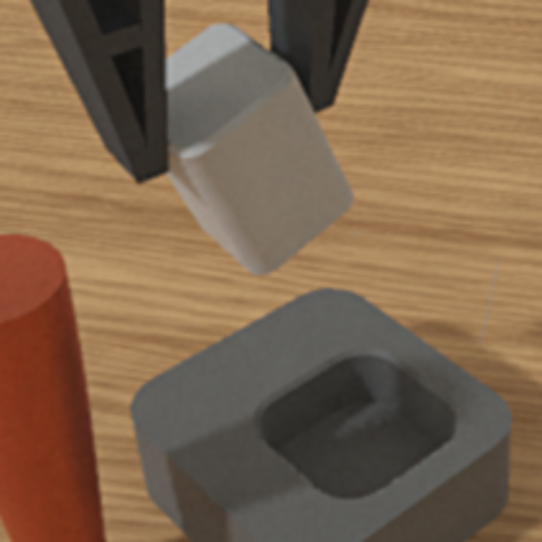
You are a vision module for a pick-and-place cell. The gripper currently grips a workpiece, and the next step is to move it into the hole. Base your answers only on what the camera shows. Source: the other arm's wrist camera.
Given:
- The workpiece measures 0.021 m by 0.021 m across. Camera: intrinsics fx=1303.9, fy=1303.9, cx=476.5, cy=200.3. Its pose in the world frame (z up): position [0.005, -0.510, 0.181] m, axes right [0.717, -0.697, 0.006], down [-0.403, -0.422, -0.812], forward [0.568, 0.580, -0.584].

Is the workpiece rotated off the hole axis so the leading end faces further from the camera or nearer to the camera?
Further
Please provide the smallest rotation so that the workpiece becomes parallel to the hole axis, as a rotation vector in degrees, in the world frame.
[-1, 20, 0]
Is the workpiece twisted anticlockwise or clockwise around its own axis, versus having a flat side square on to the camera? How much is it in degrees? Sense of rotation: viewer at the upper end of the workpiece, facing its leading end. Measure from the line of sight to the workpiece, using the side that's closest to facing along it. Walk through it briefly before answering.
Across its leading end, its midline runs from (231, 249) to (321, 174)
Square to the camera, that would run from (225, 240) to (328, 182)
So it's rolled about 14° anticlockwise
Answer: Anticlockwise, 14°
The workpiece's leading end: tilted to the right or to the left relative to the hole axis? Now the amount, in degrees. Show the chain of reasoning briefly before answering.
Leading end at (277, 211)
30 mm back along its center line: (204, 85)
If it were straight, that would be at (260, 48)
The difference has a component of 57.2 px to the left
At about 6.91 px/mm, that's 57.2 / 6.91 = 8.3 mm
Its upper end leans asin(8.3 / 30) = 16° that way, so its leading end points to the right
Answer: Right, 16°
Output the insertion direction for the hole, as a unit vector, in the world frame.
[0.00, 0.00, -1.00]
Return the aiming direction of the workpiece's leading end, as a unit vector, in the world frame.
[0.35, 0.02, -0.94]
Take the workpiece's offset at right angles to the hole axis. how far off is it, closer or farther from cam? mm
farther, 11.6 mm
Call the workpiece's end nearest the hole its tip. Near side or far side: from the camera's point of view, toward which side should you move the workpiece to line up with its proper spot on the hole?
Near side
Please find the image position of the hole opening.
(357, 419)
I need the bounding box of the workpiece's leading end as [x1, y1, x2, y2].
[199, 147, 356, 279]
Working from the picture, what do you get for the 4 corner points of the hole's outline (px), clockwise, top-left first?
(240, 417), (367, 340), (475, 420), (346, 510)
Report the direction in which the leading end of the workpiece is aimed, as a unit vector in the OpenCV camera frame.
[0.23, 0.61, 0.75]
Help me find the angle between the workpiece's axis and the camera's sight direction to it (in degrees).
44°
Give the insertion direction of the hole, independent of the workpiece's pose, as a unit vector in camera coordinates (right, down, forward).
[-0.01, 0.81, 0.58]
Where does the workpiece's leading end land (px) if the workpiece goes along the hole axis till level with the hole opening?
(294, 378)
